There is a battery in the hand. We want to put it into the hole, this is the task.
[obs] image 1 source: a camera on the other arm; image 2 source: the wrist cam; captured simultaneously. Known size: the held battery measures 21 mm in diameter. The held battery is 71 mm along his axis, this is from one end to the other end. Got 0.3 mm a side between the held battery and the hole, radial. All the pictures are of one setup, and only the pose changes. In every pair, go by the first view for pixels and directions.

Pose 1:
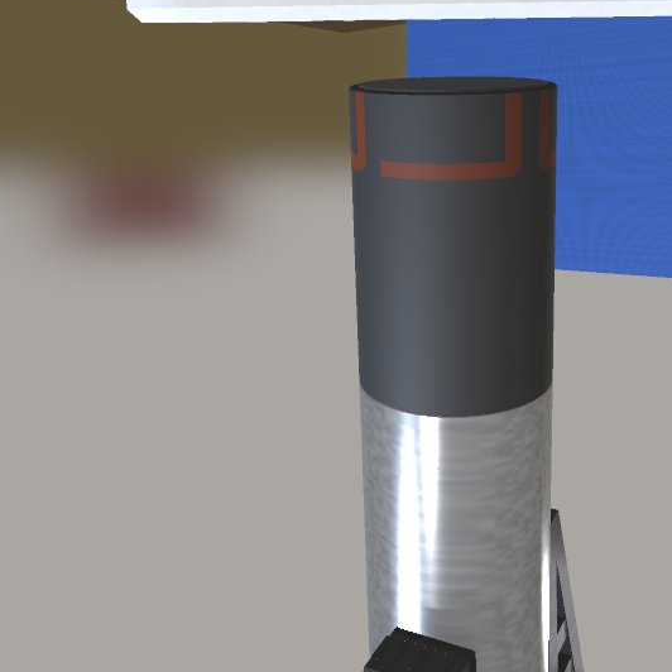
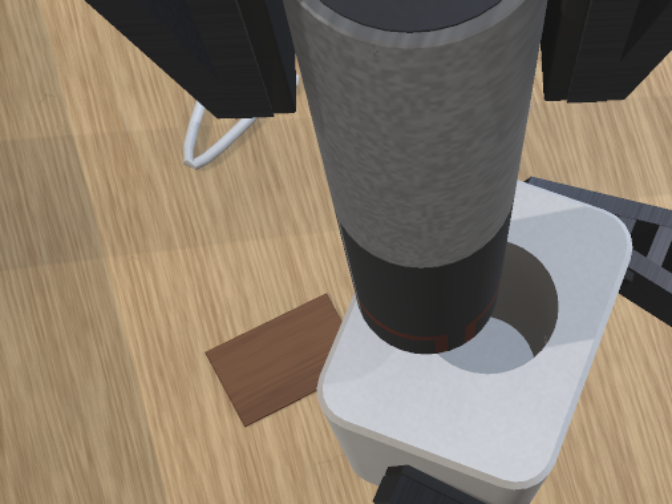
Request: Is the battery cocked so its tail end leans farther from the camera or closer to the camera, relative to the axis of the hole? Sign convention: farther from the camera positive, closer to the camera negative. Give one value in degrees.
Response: 0

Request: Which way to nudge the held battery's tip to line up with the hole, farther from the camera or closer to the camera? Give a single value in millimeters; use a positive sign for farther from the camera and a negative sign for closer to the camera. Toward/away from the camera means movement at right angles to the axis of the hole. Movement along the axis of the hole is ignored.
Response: -9
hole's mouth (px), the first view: (420, 19)
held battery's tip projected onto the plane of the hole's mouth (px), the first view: (452, 18)
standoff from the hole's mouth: 6 mm

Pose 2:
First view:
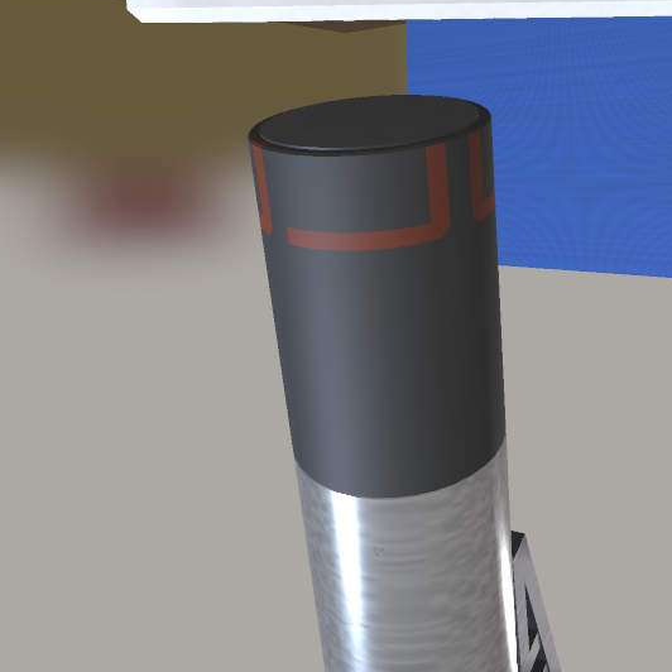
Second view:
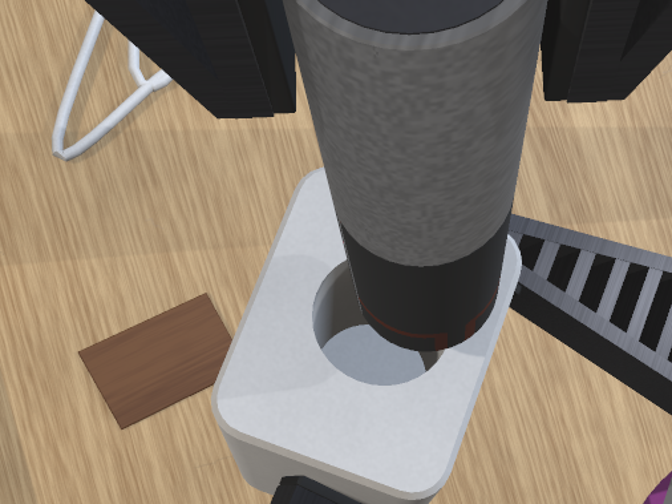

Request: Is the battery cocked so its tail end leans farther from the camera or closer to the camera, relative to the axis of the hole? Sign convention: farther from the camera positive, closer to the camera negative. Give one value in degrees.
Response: +7

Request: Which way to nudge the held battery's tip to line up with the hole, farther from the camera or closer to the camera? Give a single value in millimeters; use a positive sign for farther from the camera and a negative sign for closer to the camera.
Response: +4
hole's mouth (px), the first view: (420, 19)
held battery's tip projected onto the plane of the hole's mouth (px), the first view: (366, 19)
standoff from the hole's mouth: 8 mm

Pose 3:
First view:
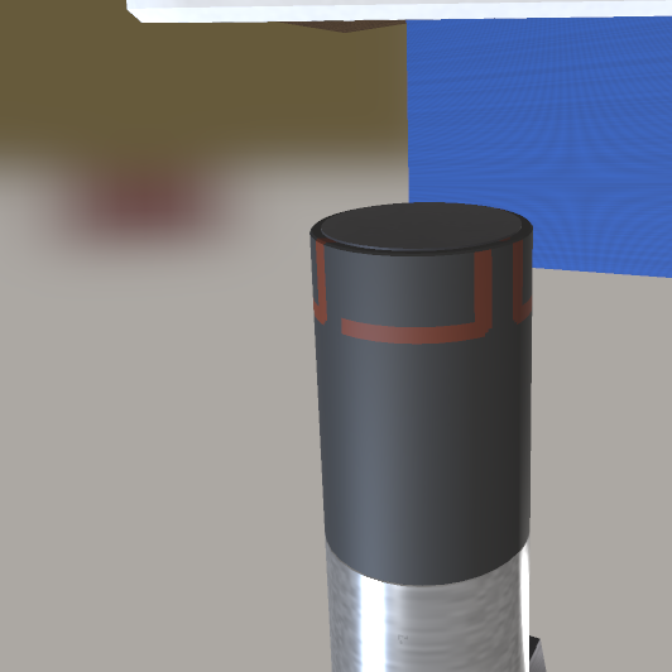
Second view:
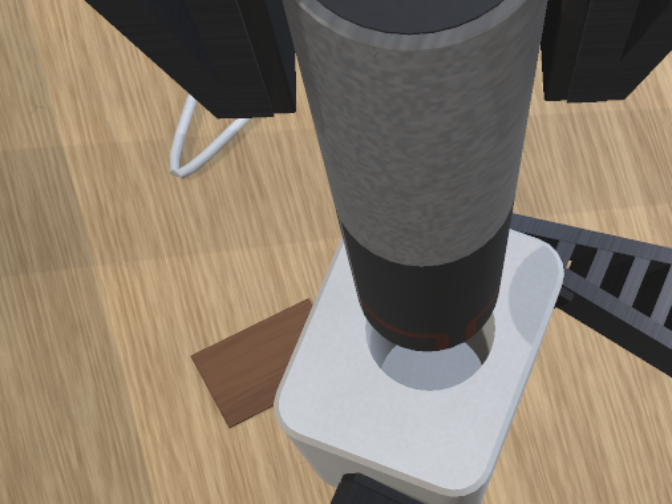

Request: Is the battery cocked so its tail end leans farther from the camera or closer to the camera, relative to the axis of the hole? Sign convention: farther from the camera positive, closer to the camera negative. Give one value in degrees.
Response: 0

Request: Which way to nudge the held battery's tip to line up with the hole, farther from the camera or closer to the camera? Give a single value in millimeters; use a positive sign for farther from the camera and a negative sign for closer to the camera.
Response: 0
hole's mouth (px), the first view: (420, 19)
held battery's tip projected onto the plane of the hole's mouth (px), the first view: (417, 19)
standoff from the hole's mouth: 19 mm

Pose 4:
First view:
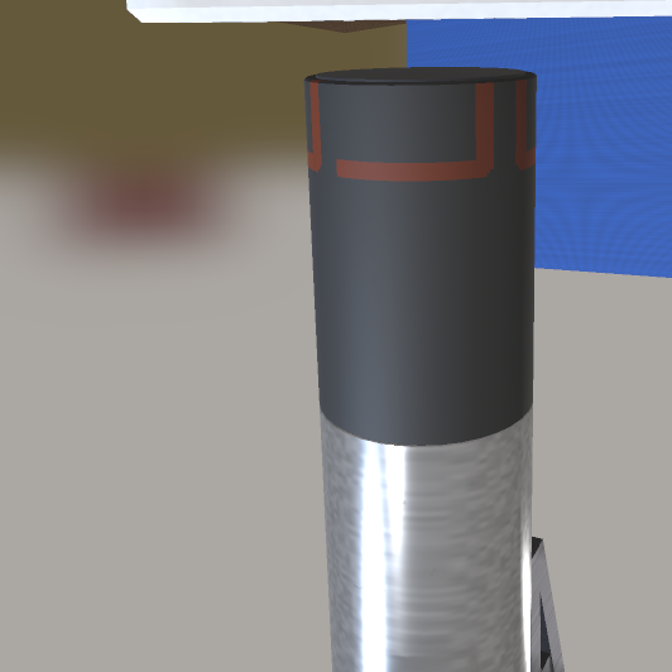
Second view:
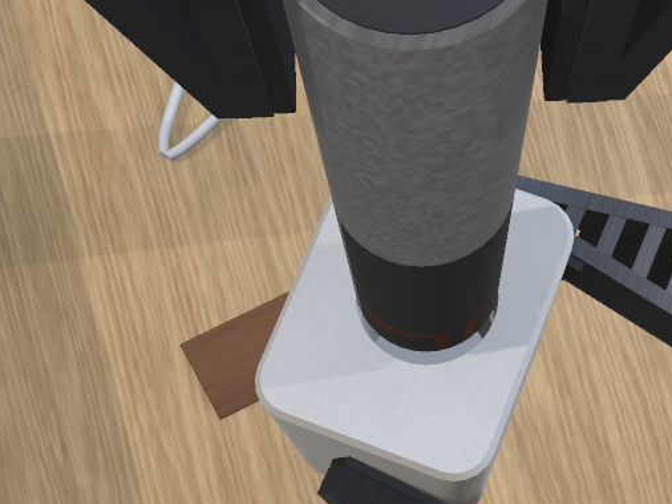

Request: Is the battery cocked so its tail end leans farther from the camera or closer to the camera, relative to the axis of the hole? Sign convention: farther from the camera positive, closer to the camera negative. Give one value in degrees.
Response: 0

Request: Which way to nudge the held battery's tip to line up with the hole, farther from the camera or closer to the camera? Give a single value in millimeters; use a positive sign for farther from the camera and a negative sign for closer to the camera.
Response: 0
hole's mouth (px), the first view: (420, 19)
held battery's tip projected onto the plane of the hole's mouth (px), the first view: (419, 19)
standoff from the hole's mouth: 5 mm

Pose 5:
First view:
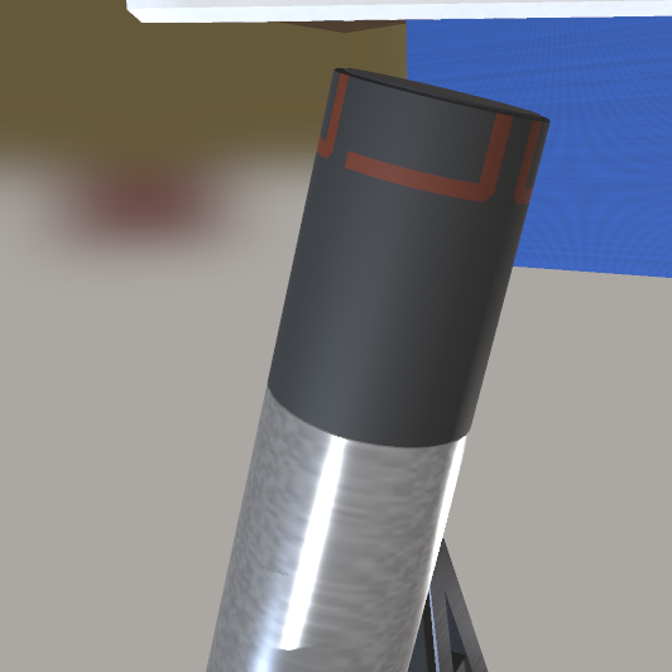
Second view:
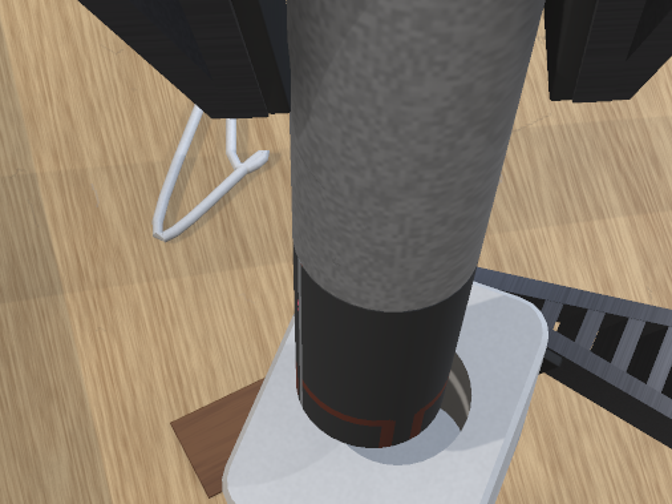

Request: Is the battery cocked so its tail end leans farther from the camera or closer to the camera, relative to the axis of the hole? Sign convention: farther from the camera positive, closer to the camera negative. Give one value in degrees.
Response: -2

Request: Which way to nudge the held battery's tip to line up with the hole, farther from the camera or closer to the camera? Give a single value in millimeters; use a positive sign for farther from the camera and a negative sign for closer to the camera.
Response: -3
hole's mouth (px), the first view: (420, 19)
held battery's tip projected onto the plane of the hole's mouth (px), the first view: (442, 18)
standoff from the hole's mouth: 7 mm
